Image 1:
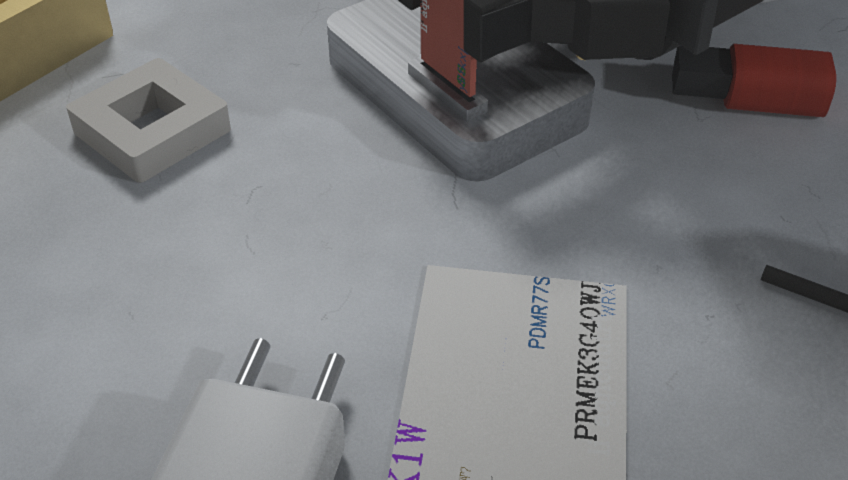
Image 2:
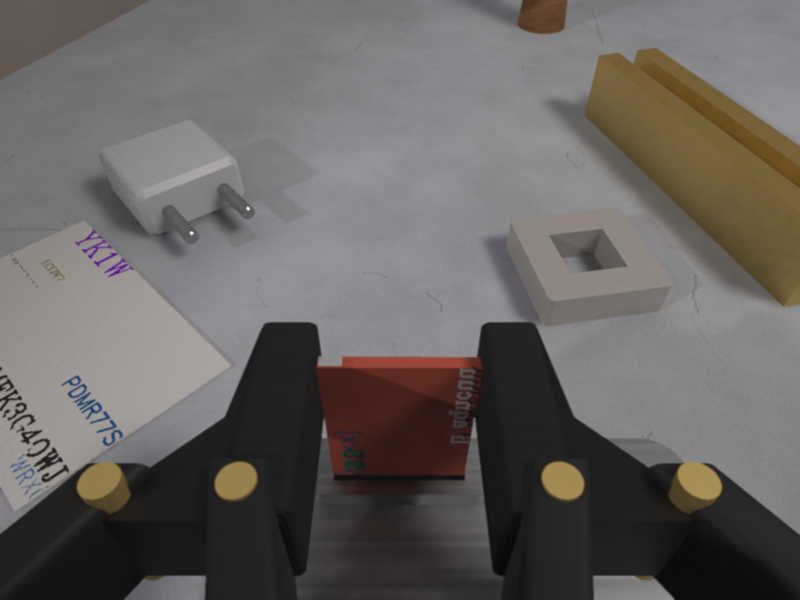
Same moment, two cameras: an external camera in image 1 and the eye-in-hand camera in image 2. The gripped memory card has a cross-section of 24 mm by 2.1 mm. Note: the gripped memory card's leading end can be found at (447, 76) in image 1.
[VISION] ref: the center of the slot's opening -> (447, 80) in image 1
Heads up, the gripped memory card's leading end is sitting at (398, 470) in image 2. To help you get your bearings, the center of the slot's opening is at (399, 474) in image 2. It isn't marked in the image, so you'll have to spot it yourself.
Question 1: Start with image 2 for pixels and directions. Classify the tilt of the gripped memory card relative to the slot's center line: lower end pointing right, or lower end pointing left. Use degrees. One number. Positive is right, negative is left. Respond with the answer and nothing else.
0
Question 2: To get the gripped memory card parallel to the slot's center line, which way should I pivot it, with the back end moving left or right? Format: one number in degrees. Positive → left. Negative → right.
0
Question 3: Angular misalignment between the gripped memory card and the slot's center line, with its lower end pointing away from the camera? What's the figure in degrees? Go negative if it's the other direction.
-1
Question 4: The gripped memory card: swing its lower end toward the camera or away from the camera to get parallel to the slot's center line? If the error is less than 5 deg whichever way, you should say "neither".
neither
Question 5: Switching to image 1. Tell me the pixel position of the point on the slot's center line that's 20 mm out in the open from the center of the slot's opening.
(448, 24)
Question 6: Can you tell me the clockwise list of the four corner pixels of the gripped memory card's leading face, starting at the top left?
(420, 59), (426, 56), (475, 94), (469, 97)
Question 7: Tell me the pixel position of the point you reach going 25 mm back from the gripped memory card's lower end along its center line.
(448, 4)
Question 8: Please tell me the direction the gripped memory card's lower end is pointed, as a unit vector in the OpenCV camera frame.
[0.00, 0.71, 0.71]
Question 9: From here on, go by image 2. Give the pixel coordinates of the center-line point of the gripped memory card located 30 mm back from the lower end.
(399, 369)
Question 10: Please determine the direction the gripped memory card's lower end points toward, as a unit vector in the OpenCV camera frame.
[0.00, 0.71, 0.71]
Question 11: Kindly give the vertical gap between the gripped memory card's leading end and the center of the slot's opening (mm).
1.6 mm
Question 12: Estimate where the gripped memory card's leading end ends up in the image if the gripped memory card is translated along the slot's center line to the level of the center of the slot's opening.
(398, 474)
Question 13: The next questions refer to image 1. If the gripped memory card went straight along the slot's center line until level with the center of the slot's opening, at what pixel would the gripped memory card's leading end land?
(447, 81)
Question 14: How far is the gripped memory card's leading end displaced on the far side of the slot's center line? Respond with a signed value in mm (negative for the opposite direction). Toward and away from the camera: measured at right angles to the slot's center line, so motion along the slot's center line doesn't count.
-0.1
